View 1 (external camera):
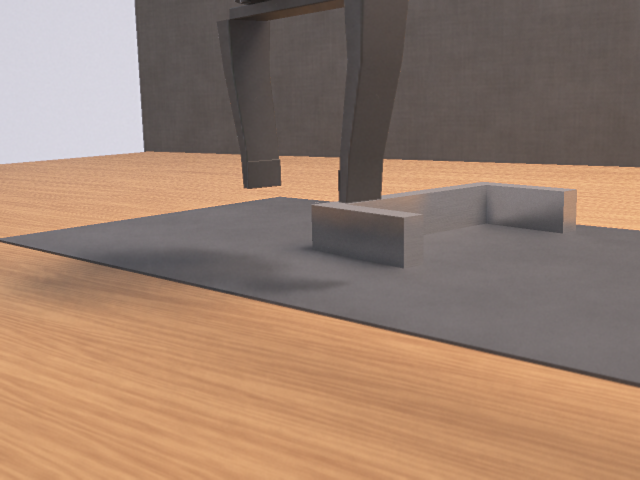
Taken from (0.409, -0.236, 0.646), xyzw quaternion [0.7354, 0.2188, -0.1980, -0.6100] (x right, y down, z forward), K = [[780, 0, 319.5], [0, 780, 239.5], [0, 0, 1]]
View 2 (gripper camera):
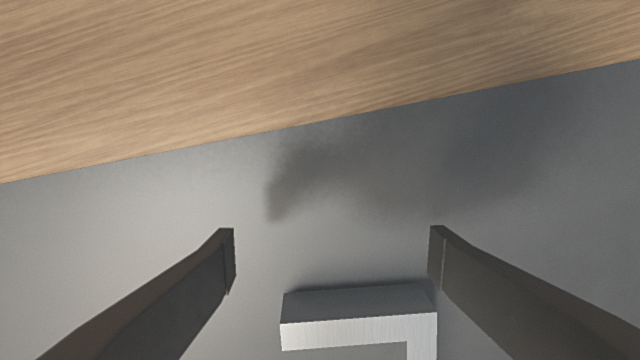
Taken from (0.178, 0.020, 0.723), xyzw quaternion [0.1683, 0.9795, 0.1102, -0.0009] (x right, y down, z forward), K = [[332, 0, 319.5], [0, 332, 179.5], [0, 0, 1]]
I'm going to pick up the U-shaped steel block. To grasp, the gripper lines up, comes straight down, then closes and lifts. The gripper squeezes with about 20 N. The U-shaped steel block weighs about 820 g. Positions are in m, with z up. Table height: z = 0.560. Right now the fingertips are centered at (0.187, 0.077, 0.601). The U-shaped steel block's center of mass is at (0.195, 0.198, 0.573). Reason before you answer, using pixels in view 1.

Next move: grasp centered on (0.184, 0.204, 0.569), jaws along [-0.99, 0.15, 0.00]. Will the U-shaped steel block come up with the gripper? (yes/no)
Open fingertips: (373, 215) and (473, 225)
Their height above the table: 0.009 m
Way in: clear.
The fingers overlap it by 0.017 m from their tips.
Width at the pads: 0.016 m
Once gripped, the pads press on it head-on.
Weight: about 820 g
Center of mass: (432, 216), 0.016 m horizontally from the middle of where it's gripped
The pads can hold that.
Answer: yes
